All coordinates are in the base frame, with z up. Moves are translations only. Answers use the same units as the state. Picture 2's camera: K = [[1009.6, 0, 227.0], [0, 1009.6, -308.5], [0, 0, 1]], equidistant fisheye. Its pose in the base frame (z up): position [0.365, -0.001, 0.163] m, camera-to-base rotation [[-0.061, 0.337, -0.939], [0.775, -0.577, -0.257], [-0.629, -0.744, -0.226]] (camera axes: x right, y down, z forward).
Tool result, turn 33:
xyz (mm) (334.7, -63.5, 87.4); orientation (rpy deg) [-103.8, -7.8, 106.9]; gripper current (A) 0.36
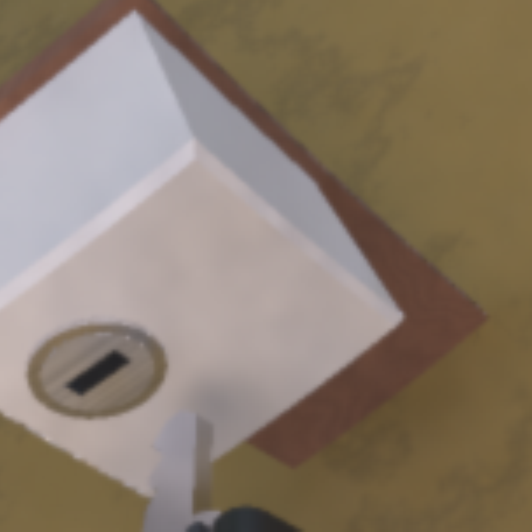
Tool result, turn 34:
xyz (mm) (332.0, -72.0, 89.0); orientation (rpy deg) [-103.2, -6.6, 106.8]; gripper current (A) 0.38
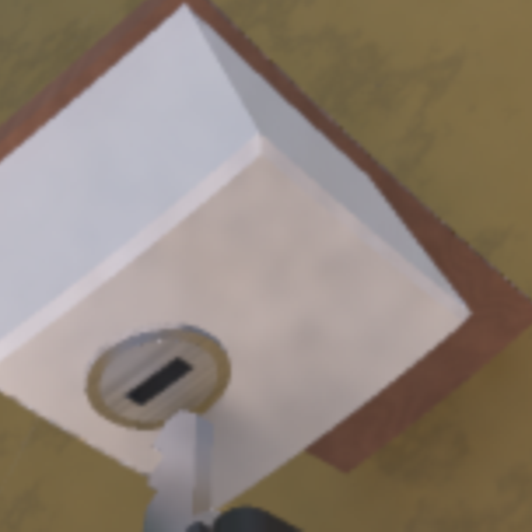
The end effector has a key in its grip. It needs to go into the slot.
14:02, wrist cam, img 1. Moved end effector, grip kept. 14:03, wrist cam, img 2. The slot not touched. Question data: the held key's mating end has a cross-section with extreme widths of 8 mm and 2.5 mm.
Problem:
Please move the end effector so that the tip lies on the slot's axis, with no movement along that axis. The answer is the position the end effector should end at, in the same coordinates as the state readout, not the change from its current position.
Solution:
(331.3, -70.4, 94.3)
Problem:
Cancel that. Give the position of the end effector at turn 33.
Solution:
(334.7, -63.5, 87.4)
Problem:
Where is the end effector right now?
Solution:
(332.0, -72.0, 89.0)
